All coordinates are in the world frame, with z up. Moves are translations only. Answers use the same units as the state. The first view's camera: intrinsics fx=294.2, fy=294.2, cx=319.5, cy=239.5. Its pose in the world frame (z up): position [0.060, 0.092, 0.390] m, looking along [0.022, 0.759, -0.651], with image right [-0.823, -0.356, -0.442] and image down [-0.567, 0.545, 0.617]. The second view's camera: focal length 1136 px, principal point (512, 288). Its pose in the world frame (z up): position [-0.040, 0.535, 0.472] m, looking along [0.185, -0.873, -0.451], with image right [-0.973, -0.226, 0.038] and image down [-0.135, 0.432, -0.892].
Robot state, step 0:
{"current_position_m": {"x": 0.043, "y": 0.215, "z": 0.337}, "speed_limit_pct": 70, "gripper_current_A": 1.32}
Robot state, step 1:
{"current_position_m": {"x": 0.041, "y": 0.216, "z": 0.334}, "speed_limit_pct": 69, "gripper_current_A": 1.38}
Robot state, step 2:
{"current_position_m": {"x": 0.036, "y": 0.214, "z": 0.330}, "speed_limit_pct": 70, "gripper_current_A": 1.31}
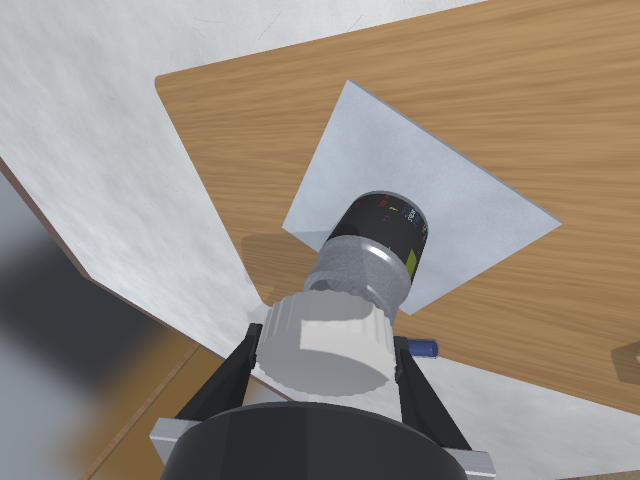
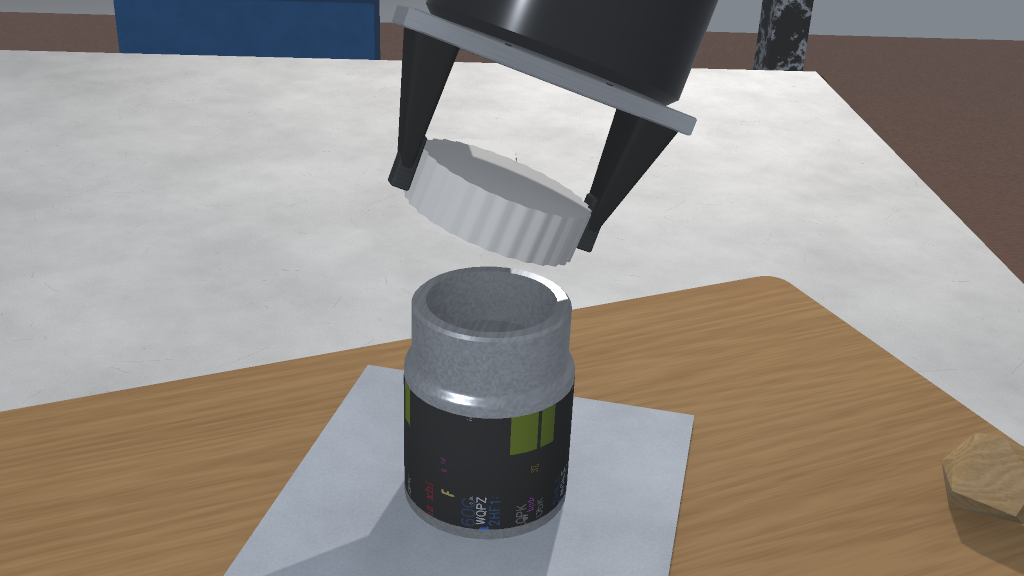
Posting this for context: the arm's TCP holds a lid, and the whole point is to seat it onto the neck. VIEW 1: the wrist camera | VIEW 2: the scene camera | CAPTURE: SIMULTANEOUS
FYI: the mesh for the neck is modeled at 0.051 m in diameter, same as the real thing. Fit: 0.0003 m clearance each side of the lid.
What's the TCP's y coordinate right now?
0.214
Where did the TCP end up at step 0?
{"x": 0.043, "y": 0.215, "z": 0.337}
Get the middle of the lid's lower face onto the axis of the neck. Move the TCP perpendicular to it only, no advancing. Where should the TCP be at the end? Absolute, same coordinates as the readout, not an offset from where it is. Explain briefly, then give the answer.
Now at {"x": 0.036, "y": 0.214, "z": 0.330}
Move by {"x": -0.004, "y": 0.010, "z": 0.000}
x: 0.036 - 0.004 = 0.032
y: 0.214 + 0.010 = 0.224
z: 0.330 + 0.000 = 0.330
So: {"x": 0.032, "y": 0.224, "z": 0.330}
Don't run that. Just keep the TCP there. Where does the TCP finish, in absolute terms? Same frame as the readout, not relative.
{"x": 0.036, "y": 0.214, "z": 0.330}
